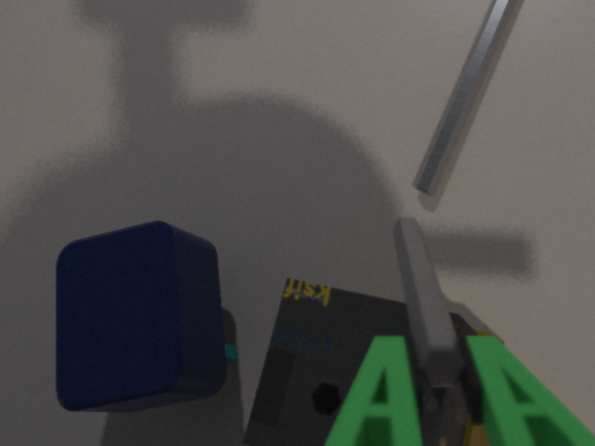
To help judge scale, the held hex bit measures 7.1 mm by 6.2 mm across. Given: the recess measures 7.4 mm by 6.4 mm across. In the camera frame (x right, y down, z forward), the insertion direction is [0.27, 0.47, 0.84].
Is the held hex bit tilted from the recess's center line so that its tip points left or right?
Left
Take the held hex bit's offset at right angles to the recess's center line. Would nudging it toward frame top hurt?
Yes
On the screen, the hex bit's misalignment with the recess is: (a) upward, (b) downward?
(a) upward
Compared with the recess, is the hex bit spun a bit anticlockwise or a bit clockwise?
anticlockwise
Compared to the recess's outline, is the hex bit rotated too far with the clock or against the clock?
against
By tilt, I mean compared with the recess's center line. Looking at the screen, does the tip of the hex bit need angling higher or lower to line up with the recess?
Lower
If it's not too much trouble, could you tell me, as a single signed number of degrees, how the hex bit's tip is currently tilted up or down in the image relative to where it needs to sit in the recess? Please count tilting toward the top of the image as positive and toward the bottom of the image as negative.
+29.8°
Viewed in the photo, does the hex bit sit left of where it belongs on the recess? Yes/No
No
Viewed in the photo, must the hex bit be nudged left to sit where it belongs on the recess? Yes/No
Yes
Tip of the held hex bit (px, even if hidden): [407, 230]
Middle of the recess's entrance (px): [326, 398]
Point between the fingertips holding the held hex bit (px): [434, 353]
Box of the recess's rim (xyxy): [311, 382, 341, 415]
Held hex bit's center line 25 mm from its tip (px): [414, 260]
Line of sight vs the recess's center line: 18.6°
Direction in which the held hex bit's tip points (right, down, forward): [-0.01, -0.01, 1.00]
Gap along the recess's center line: 2 mm
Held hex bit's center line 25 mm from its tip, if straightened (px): [380, 199]
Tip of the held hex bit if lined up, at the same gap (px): [323, 398]
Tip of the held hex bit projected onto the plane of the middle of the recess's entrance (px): [408, 232]
